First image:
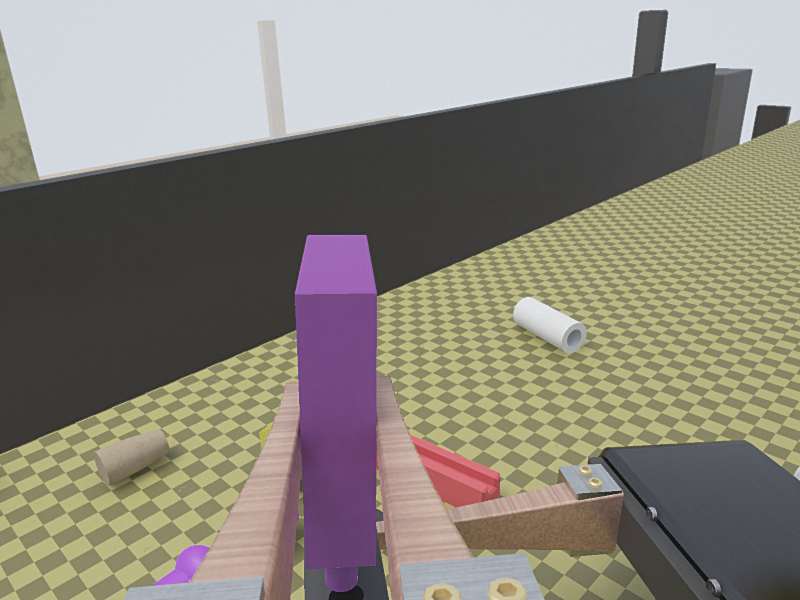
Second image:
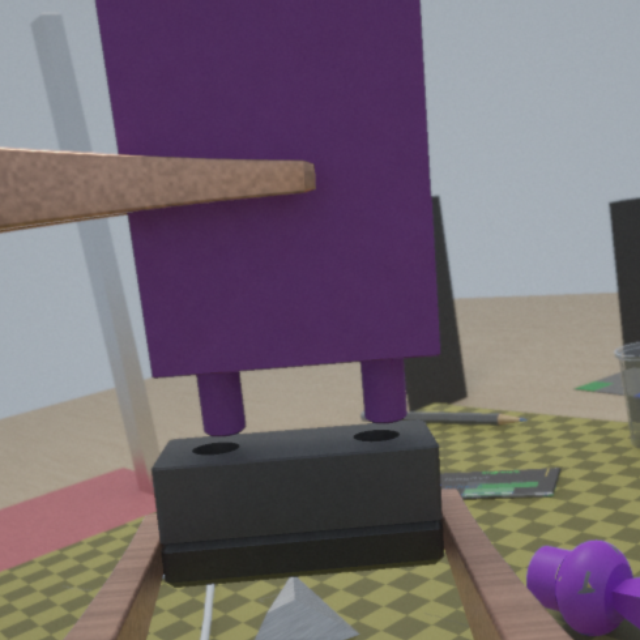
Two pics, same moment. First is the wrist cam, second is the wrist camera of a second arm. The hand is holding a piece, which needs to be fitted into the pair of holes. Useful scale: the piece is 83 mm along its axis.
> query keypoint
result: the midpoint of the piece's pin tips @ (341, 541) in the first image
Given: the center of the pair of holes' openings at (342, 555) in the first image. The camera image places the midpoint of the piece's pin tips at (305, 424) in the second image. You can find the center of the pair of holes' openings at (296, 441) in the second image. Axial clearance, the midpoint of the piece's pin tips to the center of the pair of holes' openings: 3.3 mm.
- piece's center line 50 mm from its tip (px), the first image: (338, 381)
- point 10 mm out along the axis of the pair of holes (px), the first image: (339, 526)
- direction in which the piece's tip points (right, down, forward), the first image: [-0.01, 0.95, 0.32]
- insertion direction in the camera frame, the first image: [0.05, 0.95, 0.31]
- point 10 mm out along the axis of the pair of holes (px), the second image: (292, 391)
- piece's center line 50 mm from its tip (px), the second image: (278, 157)
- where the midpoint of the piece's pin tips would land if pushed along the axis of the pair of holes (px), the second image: (307, 441)
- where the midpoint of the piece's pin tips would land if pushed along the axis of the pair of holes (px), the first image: (342, 551)

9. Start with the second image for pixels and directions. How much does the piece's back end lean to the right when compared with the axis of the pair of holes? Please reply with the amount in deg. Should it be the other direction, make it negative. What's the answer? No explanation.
-1

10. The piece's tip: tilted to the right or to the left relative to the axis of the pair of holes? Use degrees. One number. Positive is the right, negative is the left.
1

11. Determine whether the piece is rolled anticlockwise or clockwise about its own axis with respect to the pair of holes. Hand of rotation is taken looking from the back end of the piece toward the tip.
clockwise

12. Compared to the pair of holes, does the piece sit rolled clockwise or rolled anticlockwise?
clockwise

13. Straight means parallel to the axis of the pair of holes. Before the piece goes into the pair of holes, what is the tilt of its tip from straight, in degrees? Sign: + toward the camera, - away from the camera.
-4°
